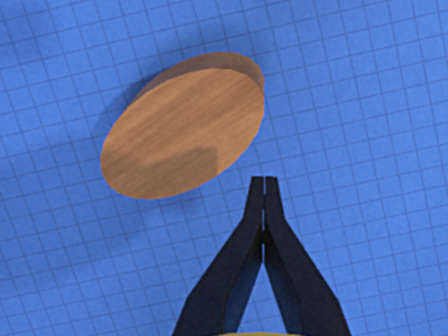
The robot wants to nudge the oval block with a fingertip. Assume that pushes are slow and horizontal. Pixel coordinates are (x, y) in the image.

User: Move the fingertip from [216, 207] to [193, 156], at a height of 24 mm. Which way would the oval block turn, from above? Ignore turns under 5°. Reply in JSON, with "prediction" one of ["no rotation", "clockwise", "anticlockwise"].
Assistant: {"prediction": "no rotation"}

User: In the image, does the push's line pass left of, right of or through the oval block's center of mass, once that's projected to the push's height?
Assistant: Through it

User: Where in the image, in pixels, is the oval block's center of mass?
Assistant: [186, 123]

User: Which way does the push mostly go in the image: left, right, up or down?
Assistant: up
